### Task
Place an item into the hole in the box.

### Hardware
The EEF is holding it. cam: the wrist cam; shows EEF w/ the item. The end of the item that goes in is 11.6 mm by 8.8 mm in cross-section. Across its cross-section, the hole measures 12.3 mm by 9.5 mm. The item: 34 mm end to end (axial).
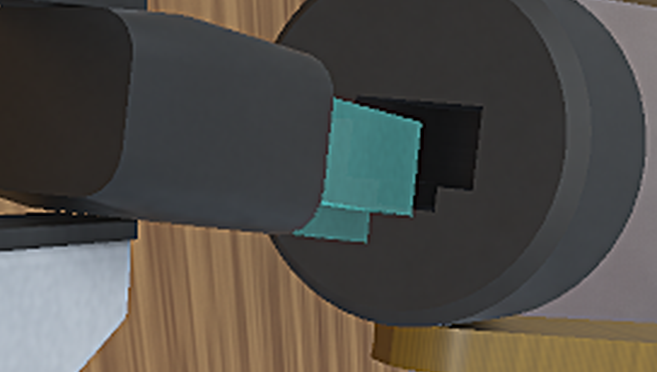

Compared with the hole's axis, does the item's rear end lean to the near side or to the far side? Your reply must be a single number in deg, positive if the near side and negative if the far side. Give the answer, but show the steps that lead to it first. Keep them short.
Tip at [346, 164]
30 mm back along its center line: [83, 110]
If it were straight, that would be at [89, 142]
The difference has a component of 10.2 px to the far side
At about 14.1 px/mm, that's 10.2 / 14.1 = 0.7 mm
Its rear end leans asin(0.7 / 30) = 1° that way, so its tip points to the near side
Answer: -1
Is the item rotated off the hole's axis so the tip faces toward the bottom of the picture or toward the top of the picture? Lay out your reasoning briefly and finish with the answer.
Tip at [346, 164]
30 mm back along its center line: [83, 110]
If it were straight, that would be at [89, 142]
The difference has a component of 31.8 px toward the top of the picture
At about 17.98 px/mm, that's 31.8 / 17.98 = 1.8 mm
Its rear end leans asin(1.8 / 30) = 3° that way, so its tip points toward the bottom of the picture
Answer: down
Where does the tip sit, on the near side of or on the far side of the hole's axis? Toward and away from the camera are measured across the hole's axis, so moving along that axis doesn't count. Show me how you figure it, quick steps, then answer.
Tip at [346, 164], hole at [413, 142]
Gap along the axis ≈ 22.8 mm
Pushed straight in, it lands at [473, 175]
Its miss has a component of 63.8 px to the near side
Scale that way ≈ 10.58 px/mm
Offset = 63.8 / 10.58 = 6.0 mm
Answer: near side
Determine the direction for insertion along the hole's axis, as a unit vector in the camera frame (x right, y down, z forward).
[0.55, -0.01, 0.84]
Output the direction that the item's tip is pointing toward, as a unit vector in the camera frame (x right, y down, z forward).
[0.56, 0.05, 0.83]
